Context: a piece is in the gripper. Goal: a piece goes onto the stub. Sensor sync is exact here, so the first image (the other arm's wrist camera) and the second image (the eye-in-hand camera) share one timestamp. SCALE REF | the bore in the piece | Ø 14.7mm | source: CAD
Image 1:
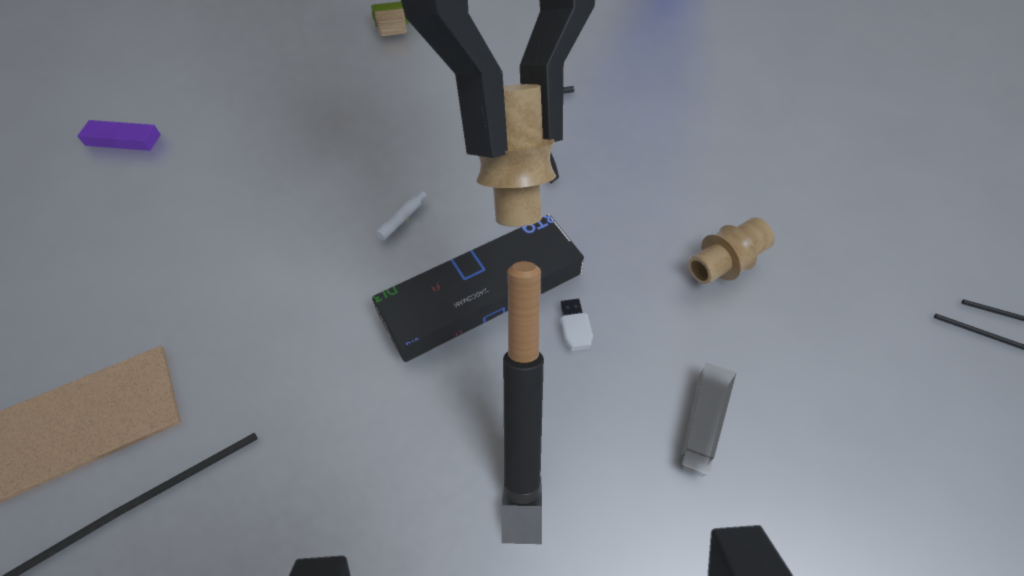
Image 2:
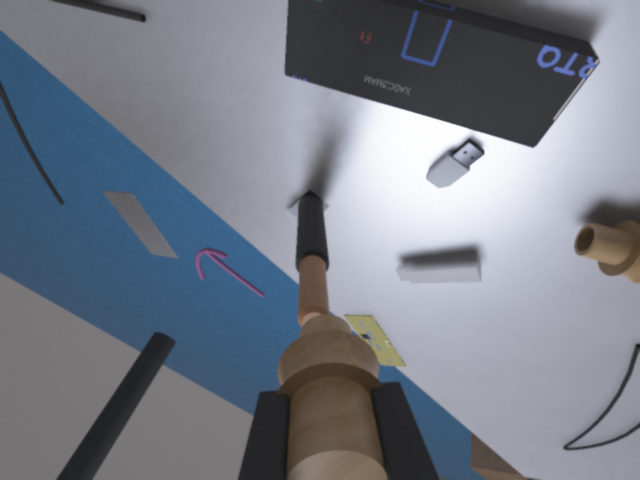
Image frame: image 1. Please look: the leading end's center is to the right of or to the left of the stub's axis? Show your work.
Leading end at (518, 219), stub at (524, 266)
Gap along the axis ≈ 17.7 mm
Pushed straight on, it lands at (518, 257)
Its miss has a component of 5.8 px to the left
Scale that way ≈ 2.33 px/mm
Offset = 5.8 / 2.33 = 2.5 mm
Final answer: Left

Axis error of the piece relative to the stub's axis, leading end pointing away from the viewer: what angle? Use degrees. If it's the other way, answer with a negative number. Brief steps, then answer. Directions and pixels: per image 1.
Leading end at (518, 219)
50 mm back along its center line: (511, 95)
If it were straight, that would be at (519, 96)
The difference has a component of 1.5 px away from the viewer
At about 0.46 px/mm, that's 1.5 / 0.46 = 3.3 mm
Its rear end leans asin(3.3 / 50) = 4° that way, so its leading end points toward the viewer
Final answer: -4

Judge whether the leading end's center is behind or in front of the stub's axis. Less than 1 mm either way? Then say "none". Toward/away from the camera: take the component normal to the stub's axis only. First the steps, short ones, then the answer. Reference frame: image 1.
Image 1: leading end at (518, 219), stub at (524, 266)
Image 2: leading end at (326, 336), stub at (314, 321)
Let g be the gap along the axis, d the offset away from image 1's camera, and s the offset to the right in image 1
s ≈ -2.5 mm
In image 1 it looks 19.8 mm out along the axis: 0.9 g + 0.43 d = 19.8
In image 2 it looks 5.3 mm out along the axis: 0.65 g - 0.56 d + 0.51 s = 5.3
Solving: g = 17.8 mm, d = 8.9 mm
Final answer: Behind

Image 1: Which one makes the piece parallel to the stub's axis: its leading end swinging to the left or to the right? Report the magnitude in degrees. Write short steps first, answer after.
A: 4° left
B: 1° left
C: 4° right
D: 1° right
Leading end at (518, 219)
50 mm back along its center line: (511, 95)
If it were straight, that would be at (519, 96)
The difference has a component of 8.2 px to the left
At about 2.59 px/mm, that's 8.2 / 2.59 = 3.2 mm
Its rear end leans asin(3.2 / 50) = 4° that way, so its leading end points to the right
Final answer: A
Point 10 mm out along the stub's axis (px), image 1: (524, 244)
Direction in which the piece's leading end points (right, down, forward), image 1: [0.06, 0.91, 0.40]
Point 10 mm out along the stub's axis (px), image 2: (314, 338)
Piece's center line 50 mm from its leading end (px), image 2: (335, 471)
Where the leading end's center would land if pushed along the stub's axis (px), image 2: (323, 305)

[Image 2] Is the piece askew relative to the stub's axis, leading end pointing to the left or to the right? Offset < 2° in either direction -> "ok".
ok
